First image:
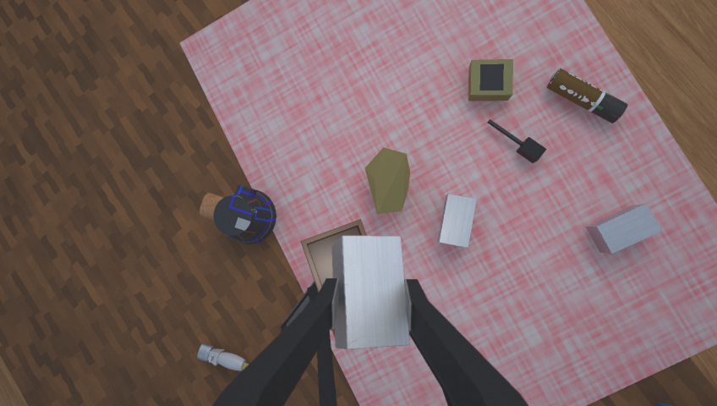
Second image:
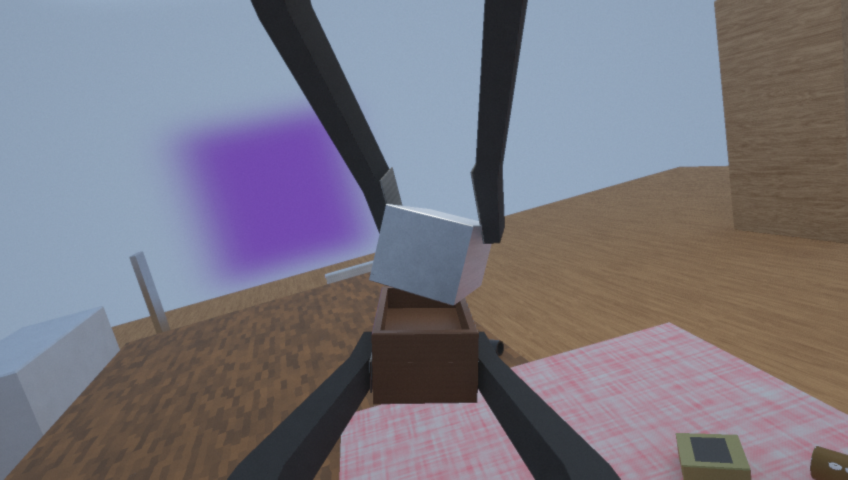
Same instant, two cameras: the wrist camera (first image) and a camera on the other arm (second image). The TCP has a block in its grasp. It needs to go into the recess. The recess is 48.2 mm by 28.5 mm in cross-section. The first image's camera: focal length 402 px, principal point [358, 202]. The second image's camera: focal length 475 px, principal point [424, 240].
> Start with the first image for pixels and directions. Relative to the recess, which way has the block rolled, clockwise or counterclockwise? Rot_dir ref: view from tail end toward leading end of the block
clockwise
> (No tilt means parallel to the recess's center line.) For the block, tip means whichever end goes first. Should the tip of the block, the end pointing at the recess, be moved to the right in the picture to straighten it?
Yes
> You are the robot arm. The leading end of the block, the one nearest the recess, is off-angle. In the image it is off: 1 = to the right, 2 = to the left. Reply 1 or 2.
2
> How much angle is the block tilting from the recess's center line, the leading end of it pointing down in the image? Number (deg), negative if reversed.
+9
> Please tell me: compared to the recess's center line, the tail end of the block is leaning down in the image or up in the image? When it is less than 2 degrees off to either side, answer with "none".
up
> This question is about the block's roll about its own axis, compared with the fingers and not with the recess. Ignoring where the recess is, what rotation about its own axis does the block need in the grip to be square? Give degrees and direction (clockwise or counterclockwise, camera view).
4° clockwise
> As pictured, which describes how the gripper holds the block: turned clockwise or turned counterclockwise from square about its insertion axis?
It's held turned counterclockwise from square.
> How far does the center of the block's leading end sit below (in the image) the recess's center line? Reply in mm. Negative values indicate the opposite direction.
+7
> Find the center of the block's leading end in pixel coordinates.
[361, 294]
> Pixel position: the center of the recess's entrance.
[348, 278]
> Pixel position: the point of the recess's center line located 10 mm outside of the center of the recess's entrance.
[349, 278]
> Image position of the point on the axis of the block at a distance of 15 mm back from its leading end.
[369, 291]
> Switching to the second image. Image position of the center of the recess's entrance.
[423, 305]
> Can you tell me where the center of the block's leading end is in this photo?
[431, 283]
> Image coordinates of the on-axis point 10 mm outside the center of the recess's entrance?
[423, 279]
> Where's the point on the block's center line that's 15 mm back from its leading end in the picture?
[441, 241]
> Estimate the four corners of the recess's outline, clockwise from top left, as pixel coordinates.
[387, 288], [455, 287], [469, 329], [380, 330]
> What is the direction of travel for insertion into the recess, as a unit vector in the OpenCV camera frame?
[0.00, 0.98, 0.18]
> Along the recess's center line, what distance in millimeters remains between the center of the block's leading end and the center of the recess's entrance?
11 mm
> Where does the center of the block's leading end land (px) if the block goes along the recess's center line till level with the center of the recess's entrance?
[431, 313]
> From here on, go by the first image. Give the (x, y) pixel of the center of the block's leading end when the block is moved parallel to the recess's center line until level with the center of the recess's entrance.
[359, 293]
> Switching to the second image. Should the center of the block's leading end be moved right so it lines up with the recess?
no
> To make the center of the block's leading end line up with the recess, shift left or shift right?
left
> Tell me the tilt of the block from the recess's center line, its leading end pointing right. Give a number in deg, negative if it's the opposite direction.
-13
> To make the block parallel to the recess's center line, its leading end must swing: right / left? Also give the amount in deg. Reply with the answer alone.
13 degrees right
